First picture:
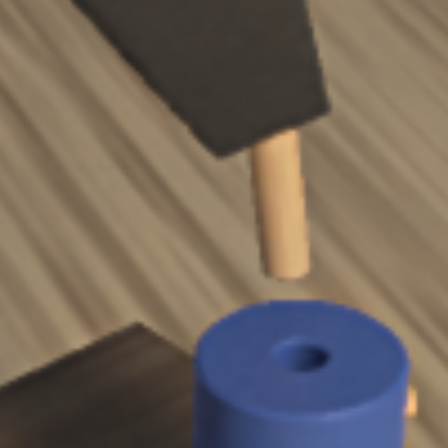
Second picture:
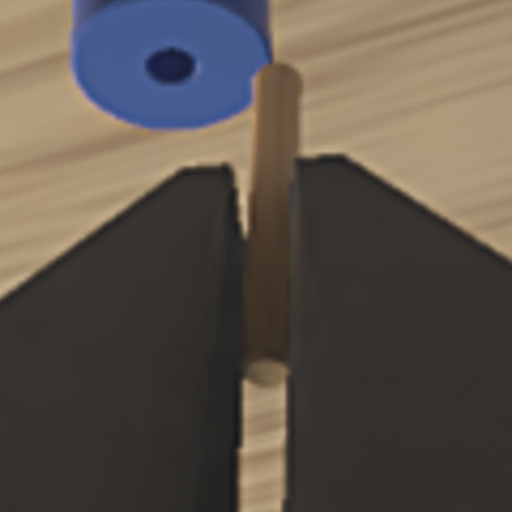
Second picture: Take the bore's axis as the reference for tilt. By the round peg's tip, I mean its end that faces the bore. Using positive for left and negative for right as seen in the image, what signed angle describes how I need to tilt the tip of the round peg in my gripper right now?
3°
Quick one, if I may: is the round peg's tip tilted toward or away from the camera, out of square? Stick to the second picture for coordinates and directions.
Away
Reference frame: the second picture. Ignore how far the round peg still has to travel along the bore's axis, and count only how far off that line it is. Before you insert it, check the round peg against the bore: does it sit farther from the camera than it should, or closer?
Closer
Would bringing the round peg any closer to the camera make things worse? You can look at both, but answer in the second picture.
Yes
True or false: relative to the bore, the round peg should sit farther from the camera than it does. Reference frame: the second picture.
True
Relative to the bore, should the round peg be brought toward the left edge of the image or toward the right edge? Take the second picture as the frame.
It should be brought toward the left edge.
